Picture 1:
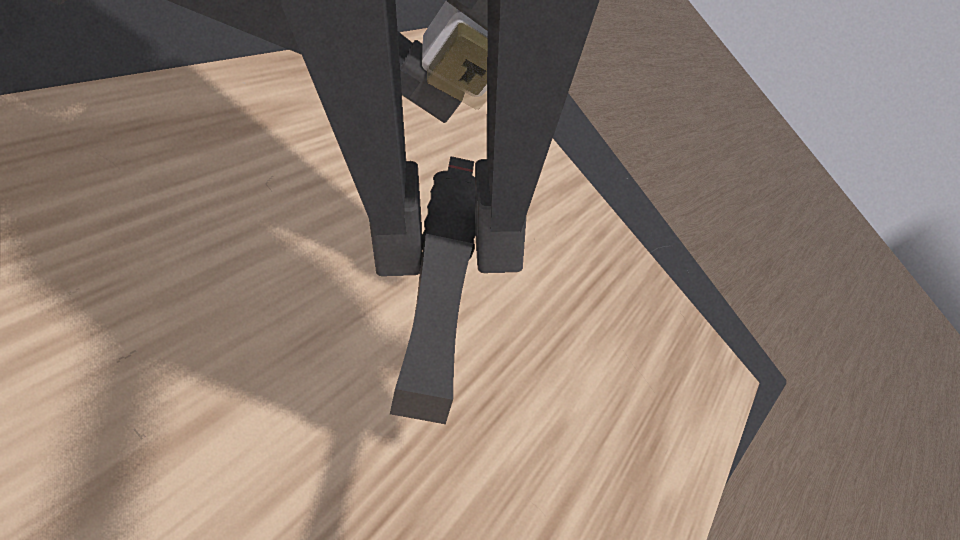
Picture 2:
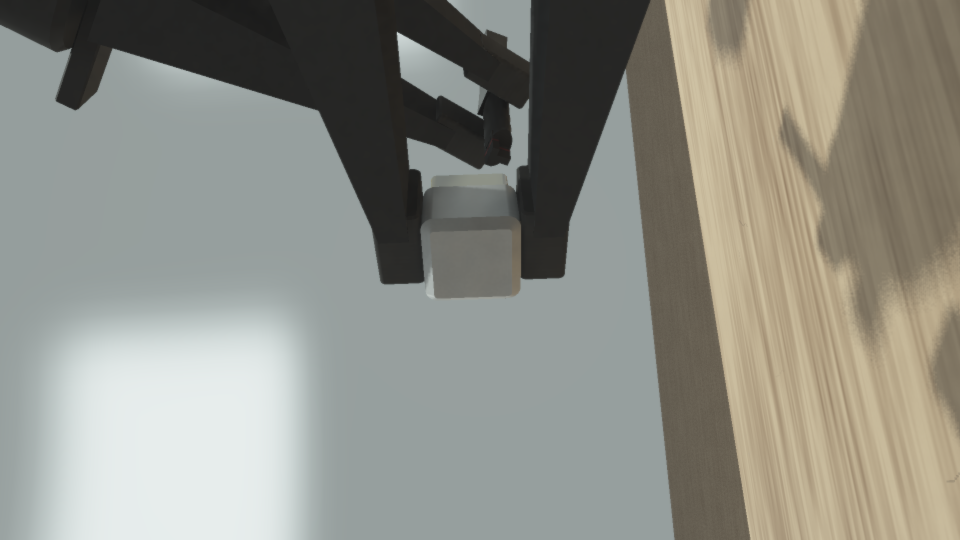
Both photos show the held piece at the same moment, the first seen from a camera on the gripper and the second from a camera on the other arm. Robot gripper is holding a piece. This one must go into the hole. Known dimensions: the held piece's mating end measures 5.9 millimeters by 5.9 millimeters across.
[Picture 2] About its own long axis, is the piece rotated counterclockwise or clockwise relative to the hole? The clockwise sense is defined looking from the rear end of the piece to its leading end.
counterclockwise
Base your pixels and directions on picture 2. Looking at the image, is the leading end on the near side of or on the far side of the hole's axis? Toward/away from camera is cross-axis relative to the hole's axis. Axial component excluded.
far side
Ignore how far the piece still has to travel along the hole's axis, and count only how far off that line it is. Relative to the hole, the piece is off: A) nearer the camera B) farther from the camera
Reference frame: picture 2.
B
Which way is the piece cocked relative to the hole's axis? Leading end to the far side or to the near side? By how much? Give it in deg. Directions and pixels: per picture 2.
far side, 7 degrees
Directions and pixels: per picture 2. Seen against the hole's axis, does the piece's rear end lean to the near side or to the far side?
near side
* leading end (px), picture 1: (460, 167)
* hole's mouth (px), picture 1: (469, 74)
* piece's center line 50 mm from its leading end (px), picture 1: (434, 321)
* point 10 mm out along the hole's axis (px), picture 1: (470, 96)
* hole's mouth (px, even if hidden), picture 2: (470, 207)
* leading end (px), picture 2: (499, 159)
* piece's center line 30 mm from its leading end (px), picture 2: (495, 104)
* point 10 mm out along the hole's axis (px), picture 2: (469, 186)
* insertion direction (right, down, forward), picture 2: [0.03, 0.56, -0.83]
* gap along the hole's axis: 28.6 mm
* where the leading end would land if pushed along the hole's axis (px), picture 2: (505, 213)
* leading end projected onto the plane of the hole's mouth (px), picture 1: (458, 99)
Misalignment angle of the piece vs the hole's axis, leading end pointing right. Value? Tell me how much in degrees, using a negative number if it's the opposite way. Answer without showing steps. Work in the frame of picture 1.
+6
